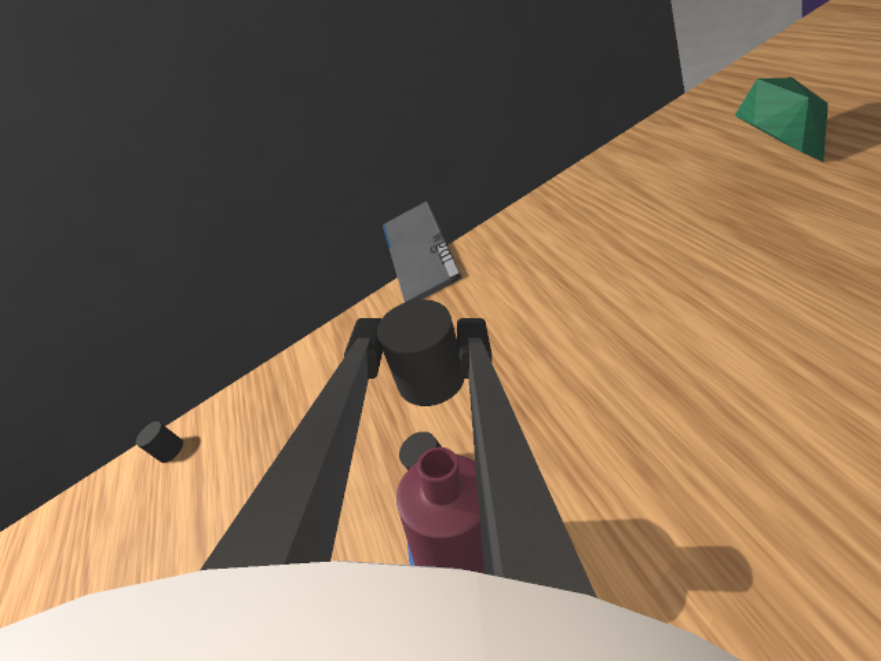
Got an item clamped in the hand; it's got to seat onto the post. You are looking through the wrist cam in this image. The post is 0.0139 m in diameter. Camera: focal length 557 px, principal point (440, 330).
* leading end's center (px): (431, 379)
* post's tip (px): (437, 463)
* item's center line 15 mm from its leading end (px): (419, 342)
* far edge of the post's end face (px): (434, 447)
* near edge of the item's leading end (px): (436, 405)
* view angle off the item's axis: 43°
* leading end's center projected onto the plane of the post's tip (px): (448, 473)

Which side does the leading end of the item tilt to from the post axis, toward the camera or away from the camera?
away

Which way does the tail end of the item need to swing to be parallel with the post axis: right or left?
right

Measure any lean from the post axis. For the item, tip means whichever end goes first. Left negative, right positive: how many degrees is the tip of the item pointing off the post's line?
5°

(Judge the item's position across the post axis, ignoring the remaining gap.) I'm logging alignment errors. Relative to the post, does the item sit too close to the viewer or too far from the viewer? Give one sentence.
It sits too close to the viewer.

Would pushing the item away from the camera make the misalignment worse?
No
